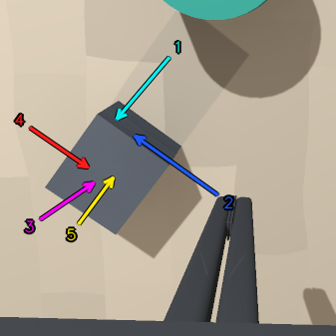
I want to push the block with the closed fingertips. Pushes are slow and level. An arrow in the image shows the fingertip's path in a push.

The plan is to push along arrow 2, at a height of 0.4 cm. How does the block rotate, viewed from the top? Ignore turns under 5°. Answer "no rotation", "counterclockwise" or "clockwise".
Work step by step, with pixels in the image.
The push goes from [217, 194] to [135, 136].
In the image, it goes mostly left.
The center of mass is at [117, 165]. Projected to the push's height, it's at [124, 158].
The push's line passes above the center of mass.
Pushing left, above the center of mass, turns it counterclockwise.
Answer: counterclockwise
